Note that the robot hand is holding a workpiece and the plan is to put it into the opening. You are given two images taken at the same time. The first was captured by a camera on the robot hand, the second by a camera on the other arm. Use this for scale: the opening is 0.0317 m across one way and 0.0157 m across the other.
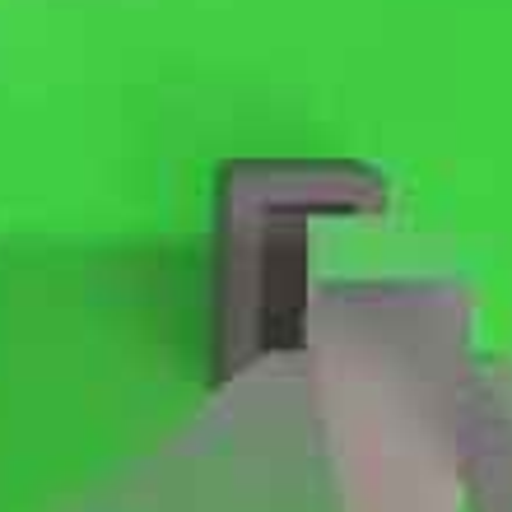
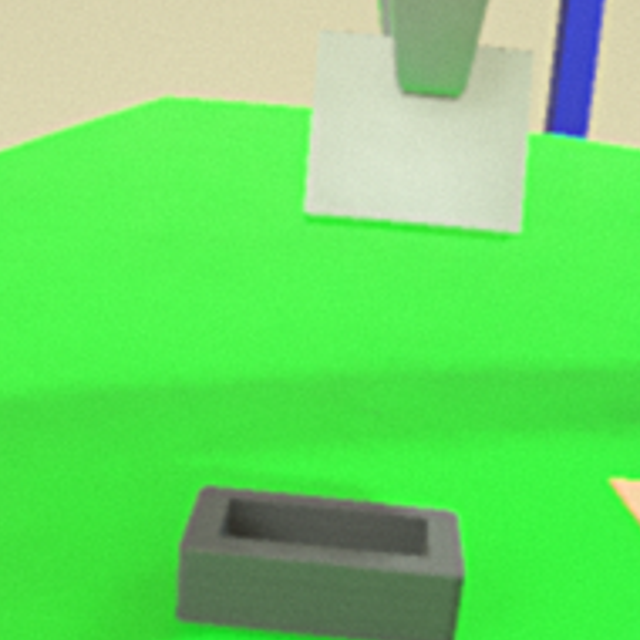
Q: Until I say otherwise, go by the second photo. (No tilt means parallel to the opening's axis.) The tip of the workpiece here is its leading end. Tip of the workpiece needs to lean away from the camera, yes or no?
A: Yes
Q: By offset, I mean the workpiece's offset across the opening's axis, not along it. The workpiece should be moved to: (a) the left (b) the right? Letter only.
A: a
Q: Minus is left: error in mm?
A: 8 mm
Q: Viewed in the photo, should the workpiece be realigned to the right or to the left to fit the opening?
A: Left
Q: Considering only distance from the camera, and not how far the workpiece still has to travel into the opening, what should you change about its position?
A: Move it closer to the camera
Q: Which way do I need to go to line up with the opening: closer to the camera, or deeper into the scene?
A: Closer to the camera.
